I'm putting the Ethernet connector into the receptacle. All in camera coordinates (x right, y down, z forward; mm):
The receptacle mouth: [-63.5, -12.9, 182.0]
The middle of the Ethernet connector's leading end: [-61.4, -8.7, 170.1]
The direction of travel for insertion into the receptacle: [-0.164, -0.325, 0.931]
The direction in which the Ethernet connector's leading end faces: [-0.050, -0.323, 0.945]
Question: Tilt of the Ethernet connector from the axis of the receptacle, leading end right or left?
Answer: Right
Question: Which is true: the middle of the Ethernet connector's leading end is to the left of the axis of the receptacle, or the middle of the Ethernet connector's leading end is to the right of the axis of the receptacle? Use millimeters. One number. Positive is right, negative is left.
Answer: 0.0
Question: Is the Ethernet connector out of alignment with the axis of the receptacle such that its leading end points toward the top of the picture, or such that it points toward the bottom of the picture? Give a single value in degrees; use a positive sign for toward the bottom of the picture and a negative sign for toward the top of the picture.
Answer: 0
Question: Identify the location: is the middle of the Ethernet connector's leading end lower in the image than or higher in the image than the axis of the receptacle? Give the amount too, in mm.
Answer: 0.0 mm
